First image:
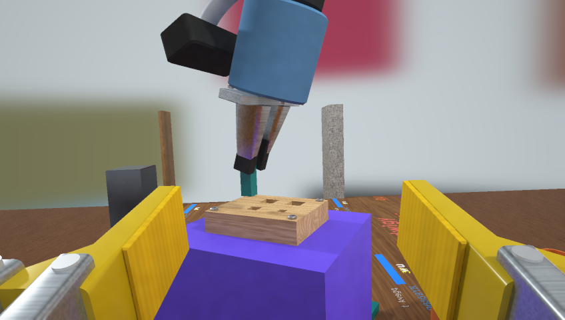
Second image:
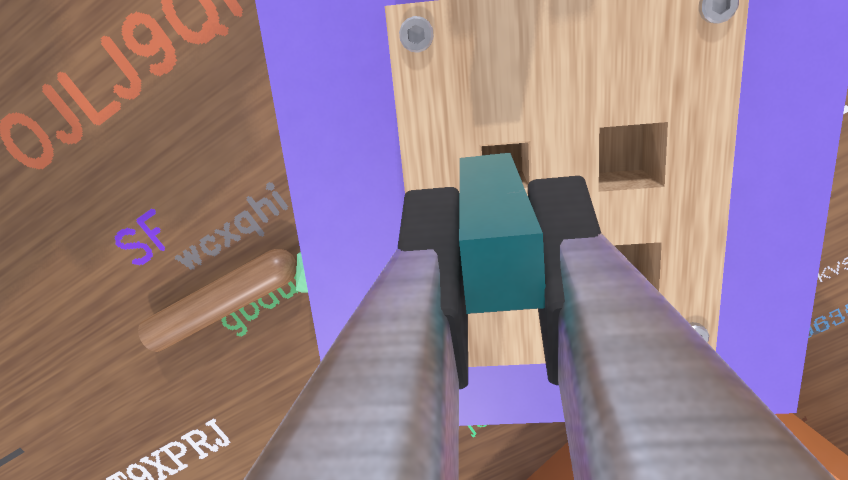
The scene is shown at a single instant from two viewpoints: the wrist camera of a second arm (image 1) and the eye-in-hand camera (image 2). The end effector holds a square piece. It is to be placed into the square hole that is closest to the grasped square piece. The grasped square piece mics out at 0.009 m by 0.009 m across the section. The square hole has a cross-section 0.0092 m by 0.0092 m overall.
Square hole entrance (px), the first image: (253, 208)
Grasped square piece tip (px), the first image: (249, 195)
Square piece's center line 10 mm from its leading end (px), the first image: (248, 182)
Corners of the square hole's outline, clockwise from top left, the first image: (245, 209), (252, 206), (261, 207), (255, 210)
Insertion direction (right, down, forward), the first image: [0.04, 0.99, 0.10]
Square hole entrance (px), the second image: (505, 167)
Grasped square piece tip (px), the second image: (486, 179)
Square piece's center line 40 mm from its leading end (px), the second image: (501, 265)
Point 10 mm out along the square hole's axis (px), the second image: (510, 179)
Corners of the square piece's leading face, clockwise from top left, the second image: (459, 157), (510, 152), (513, 201), (464, 205)
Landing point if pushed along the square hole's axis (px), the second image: (484, 165)
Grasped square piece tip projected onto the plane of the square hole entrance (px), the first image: (250, 209)
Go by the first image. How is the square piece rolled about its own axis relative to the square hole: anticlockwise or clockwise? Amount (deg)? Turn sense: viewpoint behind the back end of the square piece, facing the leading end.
Anticlockwise, 1°
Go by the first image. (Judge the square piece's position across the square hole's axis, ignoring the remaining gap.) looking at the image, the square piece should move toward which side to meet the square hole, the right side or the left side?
the right side
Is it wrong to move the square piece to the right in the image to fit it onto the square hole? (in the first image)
No
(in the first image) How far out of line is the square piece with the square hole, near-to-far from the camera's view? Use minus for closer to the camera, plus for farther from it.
-3.2 mm
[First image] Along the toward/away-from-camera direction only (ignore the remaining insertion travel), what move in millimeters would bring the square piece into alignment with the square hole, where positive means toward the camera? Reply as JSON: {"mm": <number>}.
{"mm": -3.2}
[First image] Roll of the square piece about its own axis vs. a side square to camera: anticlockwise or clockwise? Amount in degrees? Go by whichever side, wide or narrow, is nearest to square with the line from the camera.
Unclear from this view: somewhere between 37° clockwise and 3° anticlockwise. I'd look again from closer, or from another side.
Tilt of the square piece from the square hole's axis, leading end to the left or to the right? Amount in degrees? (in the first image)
0°
